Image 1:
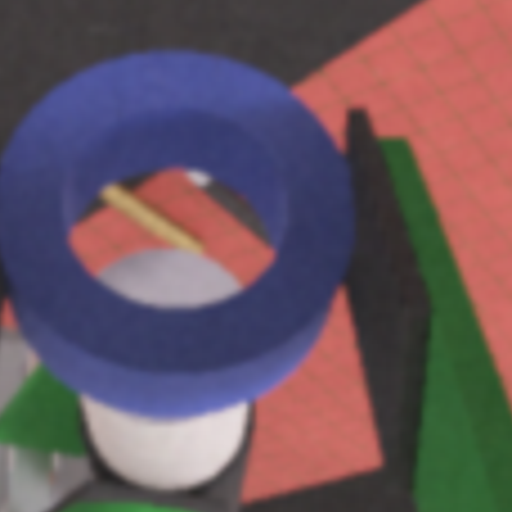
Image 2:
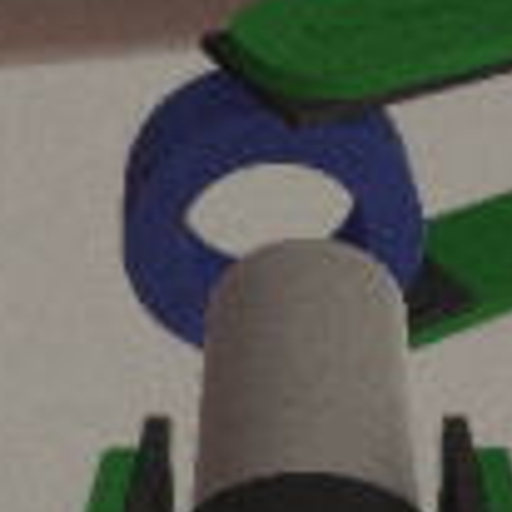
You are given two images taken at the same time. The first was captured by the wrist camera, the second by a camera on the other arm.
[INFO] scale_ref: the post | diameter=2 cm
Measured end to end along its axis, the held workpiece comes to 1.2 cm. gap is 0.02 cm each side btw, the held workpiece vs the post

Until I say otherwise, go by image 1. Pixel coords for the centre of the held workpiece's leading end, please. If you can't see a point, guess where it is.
(170, 260)

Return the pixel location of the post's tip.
(162, 335)

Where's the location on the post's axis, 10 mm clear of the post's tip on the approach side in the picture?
(161, 304)

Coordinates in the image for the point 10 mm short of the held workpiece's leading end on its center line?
(174, 212)

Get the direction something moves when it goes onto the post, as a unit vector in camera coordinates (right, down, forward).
[0.02, 0.55, 0.83]

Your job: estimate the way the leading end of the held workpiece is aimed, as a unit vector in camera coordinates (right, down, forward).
[-0.03, 0.62, 0.79]

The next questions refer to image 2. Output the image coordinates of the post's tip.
(306, 317)

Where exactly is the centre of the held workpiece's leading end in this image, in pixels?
(274, 244)

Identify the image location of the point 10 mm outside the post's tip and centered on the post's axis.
(306, 258)

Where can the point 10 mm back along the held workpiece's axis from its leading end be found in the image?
(268, 196)

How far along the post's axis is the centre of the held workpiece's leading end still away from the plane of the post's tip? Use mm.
13 mm

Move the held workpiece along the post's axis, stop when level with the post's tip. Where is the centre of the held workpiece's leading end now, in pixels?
(271, 322)

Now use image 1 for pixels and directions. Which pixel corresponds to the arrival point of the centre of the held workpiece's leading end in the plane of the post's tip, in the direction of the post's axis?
(172, 305)

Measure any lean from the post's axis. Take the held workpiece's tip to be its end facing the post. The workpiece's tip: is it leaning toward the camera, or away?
toward

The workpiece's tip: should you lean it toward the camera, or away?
away

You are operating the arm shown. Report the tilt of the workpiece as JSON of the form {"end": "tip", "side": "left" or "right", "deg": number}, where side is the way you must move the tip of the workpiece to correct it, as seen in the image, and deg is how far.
{"end": "tip", "side": "right", "deg": 3}

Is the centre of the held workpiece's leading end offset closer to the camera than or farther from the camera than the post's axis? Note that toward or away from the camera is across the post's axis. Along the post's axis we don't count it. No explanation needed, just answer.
Farther

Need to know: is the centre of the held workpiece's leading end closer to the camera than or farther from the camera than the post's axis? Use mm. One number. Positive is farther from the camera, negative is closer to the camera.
+3
